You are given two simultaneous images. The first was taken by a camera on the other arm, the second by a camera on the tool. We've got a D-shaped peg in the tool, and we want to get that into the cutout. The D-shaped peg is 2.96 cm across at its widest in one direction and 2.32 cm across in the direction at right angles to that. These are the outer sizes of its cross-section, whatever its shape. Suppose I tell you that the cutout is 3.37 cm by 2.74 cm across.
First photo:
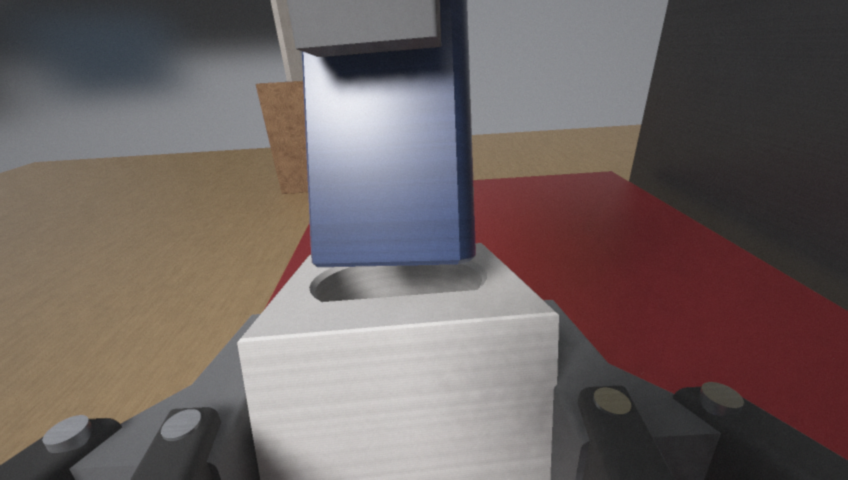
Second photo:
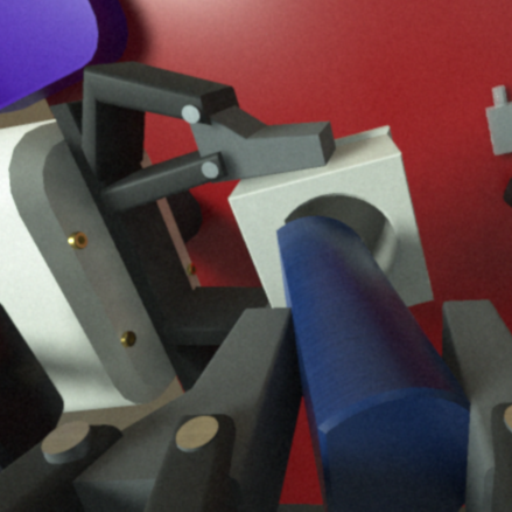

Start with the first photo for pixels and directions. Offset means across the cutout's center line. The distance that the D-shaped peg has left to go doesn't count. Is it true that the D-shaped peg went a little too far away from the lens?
No

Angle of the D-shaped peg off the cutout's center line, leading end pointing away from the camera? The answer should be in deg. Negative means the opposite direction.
-10

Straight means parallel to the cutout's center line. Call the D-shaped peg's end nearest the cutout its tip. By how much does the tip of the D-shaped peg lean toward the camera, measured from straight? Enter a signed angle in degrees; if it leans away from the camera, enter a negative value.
10°

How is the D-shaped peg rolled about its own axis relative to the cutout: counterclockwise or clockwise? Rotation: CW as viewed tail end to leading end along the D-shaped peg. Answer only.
clockwise

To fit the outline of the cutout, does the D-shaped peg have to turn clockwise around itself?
no

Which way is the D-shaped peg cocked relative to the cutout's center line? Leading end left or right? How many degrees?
left, 2 deg

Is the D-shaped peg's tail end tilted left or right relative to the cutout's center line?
right
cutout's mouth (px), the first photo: (399, 275)
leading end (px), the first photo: (395, 261)
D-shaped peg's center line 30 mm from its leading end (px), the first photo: (388, 97)
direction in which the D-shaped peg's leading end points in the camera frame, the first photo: [0.04, 1.00, 0.03]
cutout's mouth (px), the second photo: (339, 253)
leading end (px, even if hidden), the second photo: (313, 267)
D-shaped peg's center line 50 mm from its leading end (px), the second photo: (359, 396)
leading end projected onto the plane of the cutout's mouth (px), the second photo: (314, 258)
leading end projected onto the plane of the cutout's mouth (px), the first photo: (396, 287)
